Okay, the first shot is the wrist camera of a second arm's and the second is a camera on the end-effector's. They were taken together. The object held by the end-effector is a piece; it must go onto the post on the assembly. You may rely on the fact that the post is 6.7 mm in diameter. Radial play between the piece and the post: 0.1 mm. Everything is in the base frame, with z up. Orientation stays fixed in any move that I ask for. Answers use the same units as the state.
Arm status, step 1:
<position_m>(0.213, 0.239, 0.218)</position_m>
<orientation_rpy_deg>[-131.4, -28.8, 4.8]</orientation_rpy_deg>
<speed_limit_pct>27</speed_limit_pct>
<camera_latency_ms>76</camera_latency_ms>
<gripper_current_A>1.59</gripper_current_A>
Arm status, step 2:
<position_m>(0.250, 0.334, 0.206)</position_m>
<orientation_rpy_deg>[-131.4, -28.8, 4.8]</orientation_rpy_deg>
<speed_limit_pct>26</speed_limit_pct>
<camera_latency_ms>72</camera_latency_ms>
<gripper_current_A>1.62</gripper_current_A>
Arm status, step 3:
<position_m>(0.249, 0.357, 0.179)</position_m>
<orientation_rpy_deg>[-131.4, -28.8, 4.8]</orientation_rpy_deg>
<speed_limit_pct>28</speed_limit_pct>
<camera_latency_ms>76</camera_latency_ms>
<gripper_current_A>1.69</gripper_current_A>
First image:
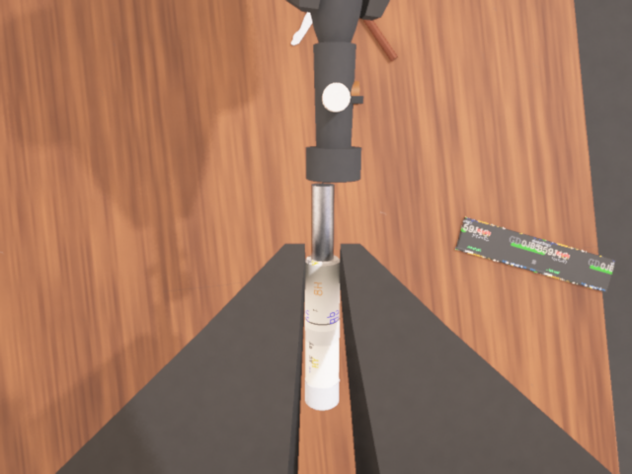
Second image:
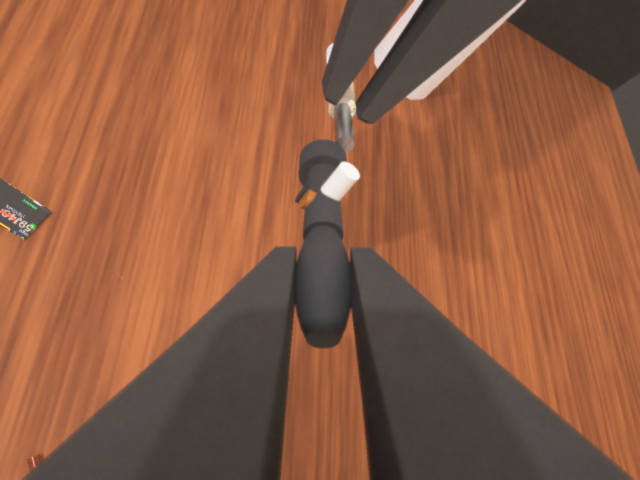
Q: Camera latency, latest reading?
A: 76 ms

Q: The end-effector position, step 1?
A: (0.213, 0.239, 0.218)
